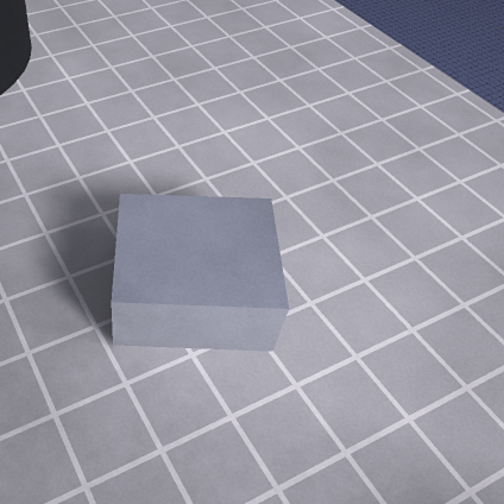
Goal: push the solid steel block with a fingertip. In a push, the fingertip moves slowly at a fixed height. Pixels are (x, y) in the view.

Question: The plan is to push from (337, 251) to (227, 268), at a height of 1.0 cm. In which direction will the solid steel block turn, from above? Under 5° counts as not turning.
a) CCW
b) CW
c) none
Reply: c
